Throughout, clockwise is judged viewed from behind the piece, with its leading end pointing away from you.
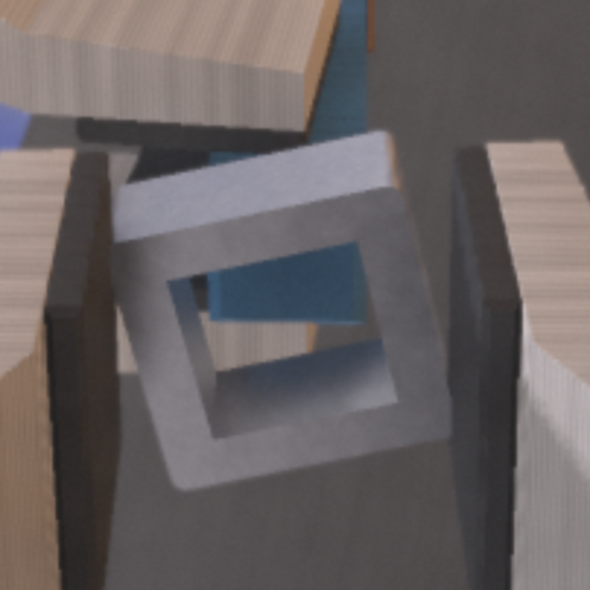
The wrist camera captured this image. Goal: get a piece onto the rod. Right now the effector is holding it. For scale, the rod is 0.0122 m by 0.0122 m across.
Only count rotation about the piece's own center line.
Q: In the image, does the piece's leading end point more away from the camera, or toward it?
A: Away
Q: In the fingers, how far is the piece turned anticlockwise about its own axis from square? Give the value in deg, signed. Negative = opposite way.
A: 12
